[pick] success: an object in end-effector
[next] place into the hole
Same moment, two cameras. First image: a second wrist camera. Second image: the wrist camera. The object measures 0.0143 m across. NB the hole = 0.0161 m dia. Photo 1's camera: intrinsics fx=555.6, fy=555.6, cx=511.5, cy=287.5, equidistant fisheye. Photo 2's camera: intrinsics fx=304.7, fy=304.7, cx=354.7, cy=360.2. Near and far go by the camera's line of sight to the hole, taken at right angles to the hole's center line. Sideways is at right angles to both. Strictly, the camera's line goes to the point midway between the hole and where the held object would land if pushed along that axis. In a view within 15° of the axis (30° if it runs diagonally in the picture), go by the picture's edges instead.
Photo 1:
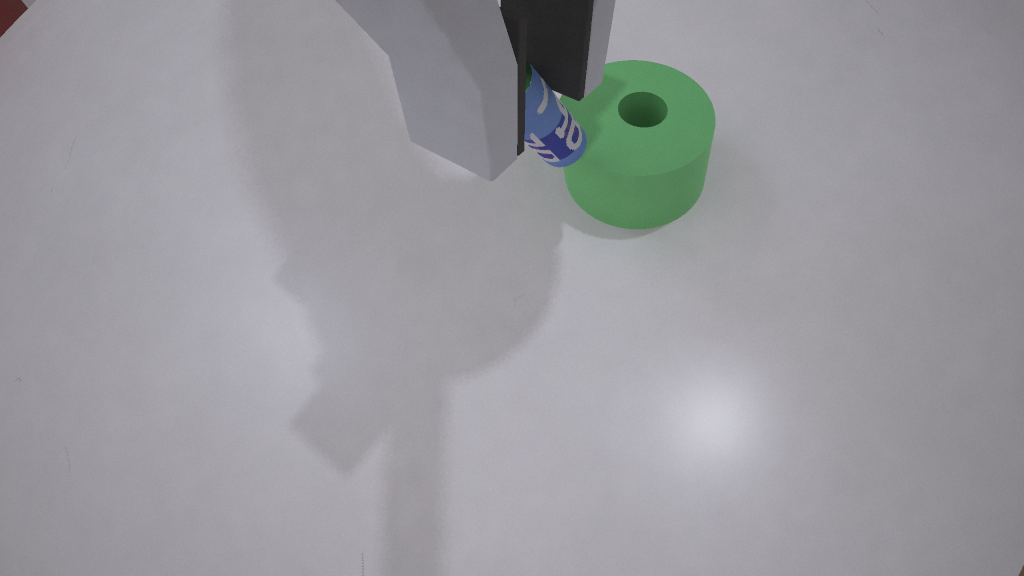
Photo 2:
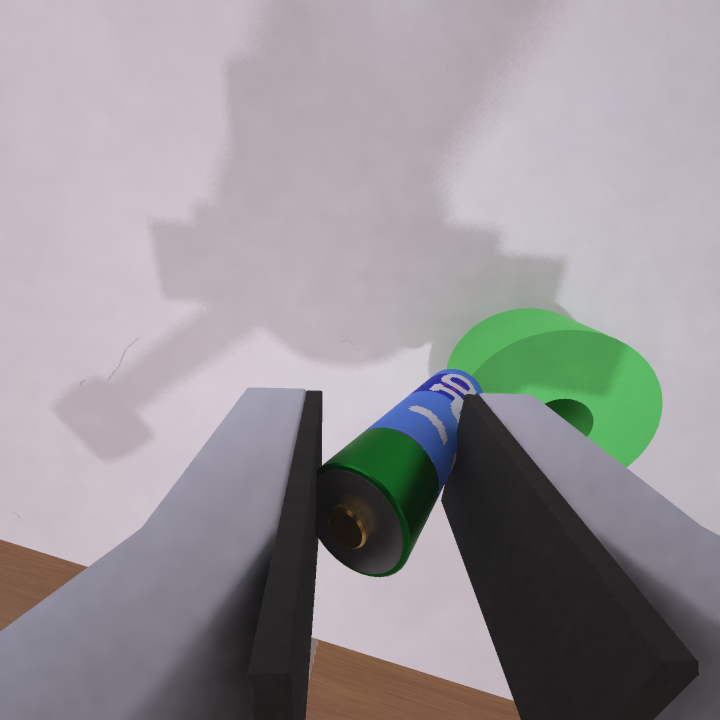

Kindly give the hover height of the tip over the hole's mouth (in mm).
9.4
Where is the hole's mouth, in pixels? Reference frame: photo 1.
(642, 109)
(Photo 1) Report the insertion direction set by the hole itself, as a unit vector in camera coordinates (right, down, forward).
[0.17, 0.43, 0.89]
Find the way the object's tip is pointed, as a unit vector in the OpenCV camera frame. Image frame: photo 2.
[0.51, -0.20, 0.84]
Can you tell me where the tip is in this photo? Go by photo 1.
(563, 144)
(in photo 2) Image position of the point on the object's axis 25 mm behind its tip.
(421, 435)
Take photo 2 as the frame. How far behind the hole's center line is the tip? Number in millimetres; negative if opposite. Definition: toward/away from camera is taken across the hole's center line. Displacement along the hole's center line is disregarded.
-26.8
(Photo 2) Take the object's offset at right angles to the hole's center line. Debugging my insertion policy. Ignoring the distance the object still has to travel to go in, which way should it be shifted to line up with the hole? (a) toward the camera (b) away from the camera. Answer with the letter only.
b
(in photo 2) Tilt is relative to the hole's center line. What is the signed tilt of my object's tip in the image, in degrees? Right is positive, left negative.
13.4°
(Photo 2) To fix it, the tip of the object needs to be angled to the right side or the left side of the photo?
It needs to be angled to the left side.
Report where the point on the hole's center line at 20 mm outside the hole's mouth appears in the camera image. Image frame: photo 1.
(643, 62)
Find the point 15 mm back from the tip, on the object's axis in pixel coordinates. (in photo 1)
(543, 122)
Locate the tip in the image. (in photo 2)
(453, 395)
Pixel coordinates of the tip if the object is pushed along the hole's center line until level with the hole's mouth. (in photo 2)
(449, 381)
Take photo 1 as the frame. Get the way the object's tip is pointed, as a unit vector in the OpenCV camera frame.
[0.43, 0.16, 0.89]
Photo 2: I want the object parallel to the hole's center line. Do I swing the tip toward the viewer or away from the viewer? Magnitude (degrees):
17.4° toward
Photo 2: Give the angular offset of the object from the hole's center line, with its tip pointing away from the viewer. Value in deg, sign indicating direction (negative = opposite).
17.4
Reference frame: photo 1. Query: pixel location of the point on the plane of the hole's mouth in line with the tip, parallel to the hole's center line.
(566, 164)
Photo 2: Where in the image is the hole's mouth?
(560, 424)
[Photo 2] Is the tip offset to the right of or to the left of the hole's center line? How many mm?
19.2 mm left
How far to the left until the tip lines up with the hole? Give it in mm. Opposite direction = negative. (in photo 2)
-19.2
